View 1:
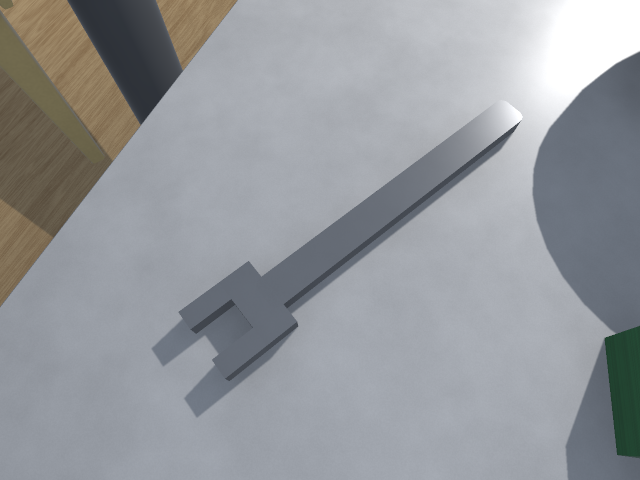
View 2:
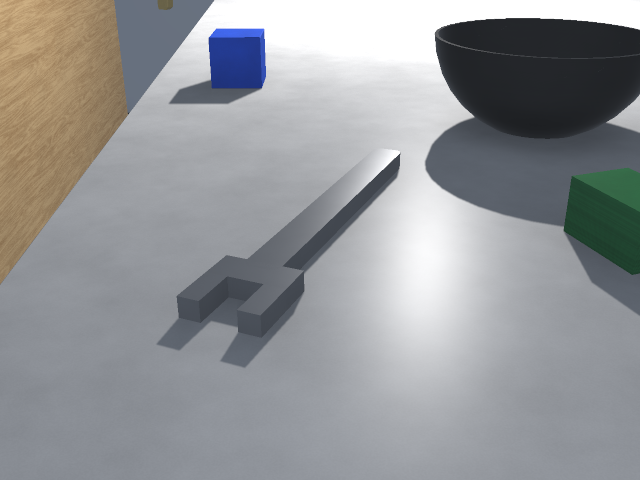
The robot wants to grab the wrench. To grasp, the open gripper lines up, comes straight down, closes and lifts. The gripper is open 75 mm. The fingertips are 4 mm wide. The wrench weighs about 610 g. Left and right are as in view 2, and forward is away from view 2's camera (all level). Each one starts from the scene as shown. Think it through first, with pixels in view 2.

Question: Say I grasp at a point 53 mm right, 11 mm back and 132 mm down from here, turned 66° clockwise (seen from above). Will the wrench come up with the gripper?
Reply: Open fingertips: [211, 302] and [236, 236]
Their height above the table: 15 mm
Way in: clear.
Between the pads: nothing. They close 2 mm short of it.
Answer: No.

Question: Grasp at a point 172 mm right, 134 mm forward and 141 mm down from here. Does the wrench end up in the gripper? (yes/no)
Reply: Open fingertips: [369, 173] and [468, 190]
Their height above the table: 7 mm
Way in: a finger hits the wrench at [365, 163].
Answer: no

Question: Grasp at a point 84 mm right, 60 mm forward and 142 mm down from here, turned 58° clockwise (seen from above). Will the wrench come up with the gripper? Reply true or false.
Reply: Open fingertips: [286, 204] and [291, 255]
Their height above the table: 5 mm
Way in: a finger hits the wrench at [288, 246].
Answer: false
